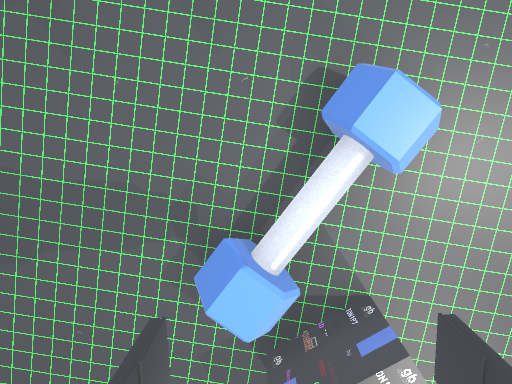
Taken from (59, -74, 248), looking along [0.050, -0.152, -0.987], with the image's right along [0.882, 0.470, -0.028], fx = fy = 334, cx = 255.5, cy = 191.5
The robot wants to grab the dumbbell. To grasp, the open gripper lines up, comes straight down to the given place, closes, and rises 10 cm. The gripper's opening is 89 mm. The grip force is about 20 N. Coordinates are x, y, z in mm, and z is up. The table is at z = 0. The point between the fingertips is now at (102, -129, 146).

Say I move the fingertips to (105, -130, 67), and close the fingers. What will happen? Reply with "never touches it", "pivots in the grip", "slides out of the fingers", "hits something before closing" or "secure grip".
never touches it

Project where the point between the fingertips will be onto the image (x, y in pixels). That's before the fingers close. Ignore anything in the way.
(289, 266)

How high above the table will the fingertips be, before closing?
67 mm
